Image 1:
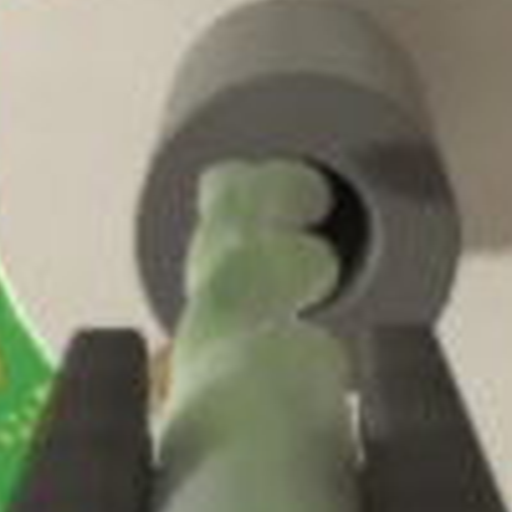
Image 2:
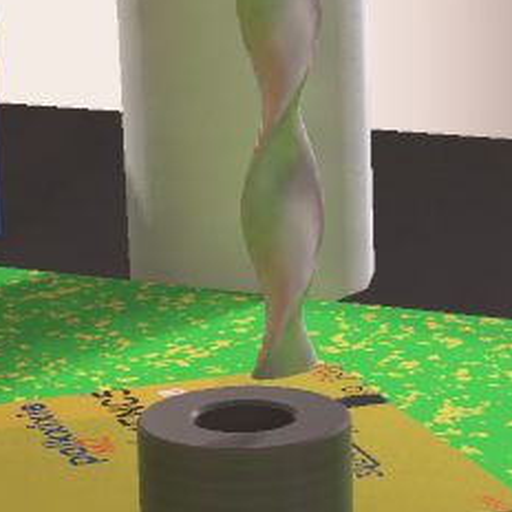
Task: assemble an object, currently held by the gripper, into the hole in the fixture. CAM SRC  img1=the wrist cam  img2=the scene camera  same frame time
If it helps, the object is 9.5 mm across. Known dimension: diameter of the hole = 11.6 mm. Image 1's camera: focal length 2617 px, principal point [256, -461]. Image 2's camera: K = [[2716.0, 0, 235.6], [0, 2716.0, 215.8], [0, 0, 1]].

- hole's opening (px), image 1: [296, 237]
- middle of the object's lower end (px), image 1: [264, 194]
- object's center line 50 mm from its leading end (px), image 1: [259, 370]
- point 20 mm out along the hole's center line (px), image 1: [296, 303]
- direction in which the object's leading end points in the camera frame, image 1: [0.01, 0.06, 1.00]
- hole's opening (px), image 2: [243, 415]
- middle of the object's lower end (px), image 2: [285, 370]
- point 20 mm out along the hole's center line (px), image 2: [239, 244]
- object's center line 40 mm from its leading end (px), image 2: [279, 21]
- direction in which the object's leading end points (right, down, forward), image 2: [0.02, 0.97, 0.24]
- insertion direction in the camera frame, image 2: [0.03, 0.97, 0.23]
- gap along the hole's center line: 5.4 mm
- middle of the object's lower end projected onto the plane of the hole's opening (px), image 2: [286, 416]
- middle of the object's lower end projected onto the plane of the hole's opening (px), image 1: [265, 180]

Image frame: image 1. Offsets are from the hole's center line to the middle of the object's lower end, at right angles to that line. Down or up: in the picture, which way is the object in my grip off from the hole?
up

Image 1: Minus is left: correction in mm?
2.3 mm

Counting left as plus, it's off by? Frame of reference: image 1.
2.3 mm
